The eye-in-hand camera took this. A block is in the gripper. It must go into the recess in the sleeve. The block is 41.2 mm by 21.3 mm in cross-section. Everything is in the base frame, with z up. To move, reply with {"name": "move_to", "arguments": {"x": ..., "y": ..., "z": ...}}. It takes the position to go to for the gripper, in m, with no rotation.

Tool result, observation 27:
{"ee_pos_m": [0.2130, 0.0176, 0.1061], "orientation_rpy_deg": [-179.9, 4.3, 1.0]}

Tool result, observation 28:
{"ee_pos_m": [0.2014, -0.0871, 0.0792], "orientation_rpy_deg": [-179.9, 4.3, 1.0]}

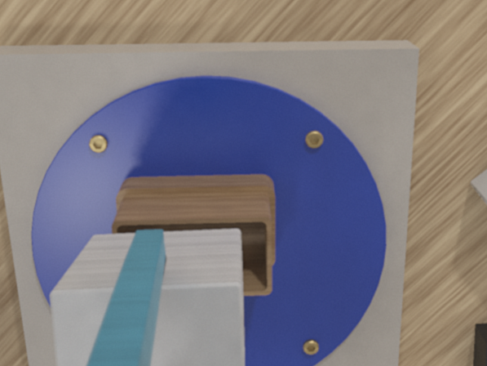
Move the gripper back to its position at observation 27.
{"name": "move_to", "arguments": {"x": 0.2130, "y": 0.0176, "z": 0.1061}}
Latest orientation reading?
[-179.9, 4.3, 1.0]
